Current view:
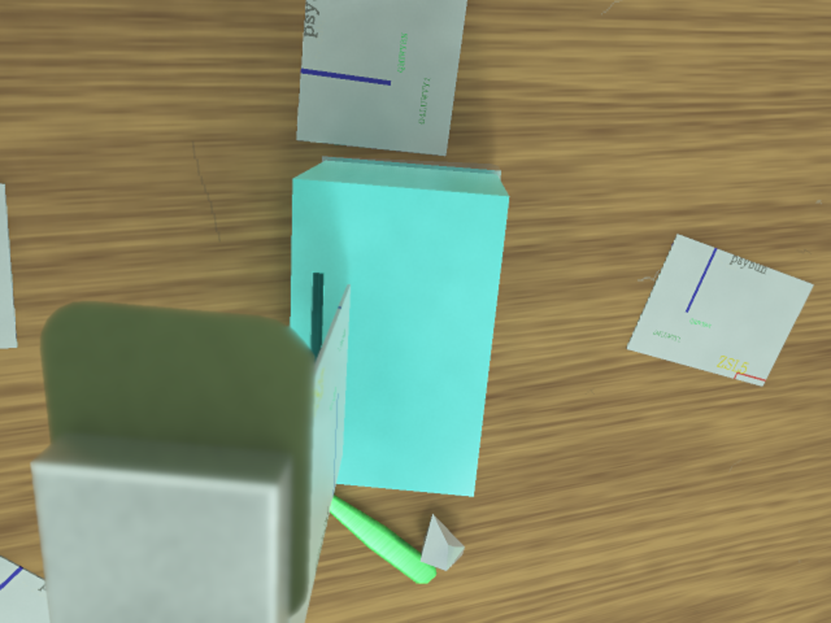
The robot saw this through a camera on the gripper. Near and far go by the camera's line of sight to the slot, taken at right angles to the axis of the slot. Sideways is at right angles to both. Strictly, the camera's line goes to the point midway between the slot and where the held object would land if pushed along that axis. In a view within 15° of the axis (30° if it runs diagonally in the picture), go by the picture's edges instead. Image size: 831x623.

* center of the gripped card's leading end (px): (345, 372)
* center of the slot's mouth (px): (315, 363)
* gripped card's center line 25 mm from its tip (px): (334, 410)
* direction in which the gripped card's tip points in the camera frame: [0.01, -0.30, 0.95]
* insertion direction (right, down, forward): [0.05, -0.31, 0.95]

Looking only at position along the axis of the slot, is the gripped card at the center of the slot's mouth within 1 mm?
no
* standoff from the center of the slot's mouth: 0.0038 m
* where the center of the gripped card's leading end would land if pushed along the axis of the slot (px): (347, 367)
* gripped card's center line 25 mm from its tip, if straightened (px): (330, 411)

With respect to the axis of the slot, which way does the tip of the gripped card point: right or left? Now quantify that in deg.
2° left

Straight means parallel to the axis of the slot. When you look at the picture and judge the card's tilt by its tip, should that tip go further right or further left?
The tip should go further right.

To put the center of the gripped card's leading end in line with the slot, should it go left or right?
left

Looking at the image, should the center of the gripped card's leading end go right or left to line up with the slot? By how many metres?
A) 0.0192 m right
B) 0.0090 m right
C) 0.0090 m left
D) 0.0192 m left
C

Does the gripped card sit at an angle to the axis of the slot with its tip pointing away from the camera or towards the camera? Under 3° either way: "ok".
ok
